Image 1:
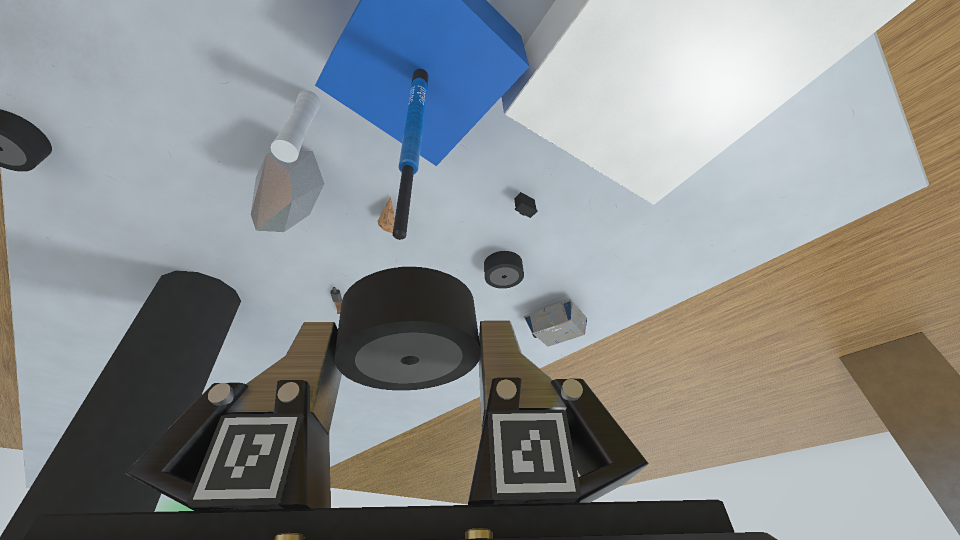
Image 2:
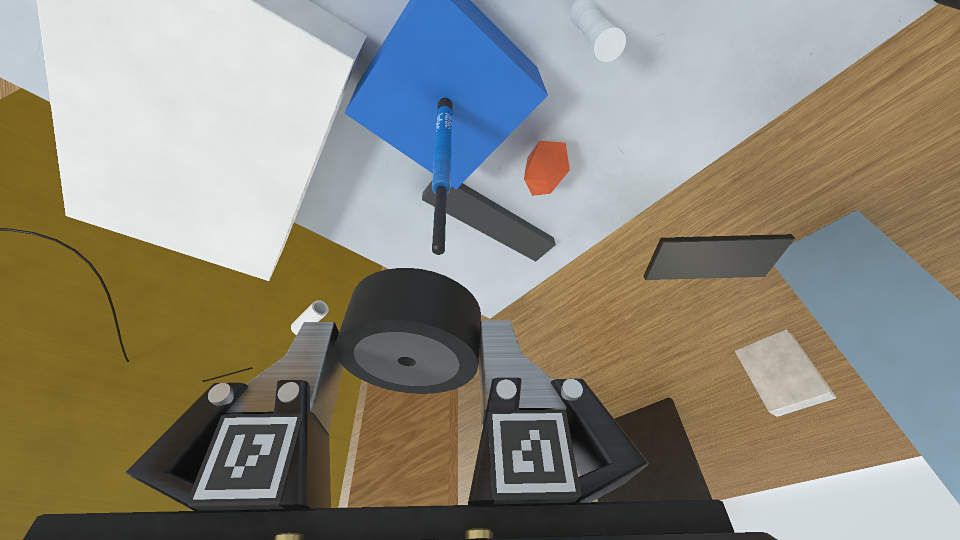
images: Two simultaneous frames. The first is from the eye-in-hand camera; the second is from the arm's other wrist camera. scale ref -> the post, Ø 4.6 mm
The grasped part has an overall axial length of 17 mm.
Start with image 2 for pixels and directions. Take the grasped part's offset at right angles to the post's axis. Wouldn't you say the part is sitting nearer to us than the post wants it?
Yes

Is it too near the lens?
Yes

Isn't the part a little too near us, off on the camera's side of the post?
Yes

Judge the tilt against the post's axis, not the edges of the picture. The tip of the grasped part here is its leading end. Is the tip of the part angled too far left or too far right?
Too far right

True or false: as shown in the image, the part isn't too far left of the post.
False
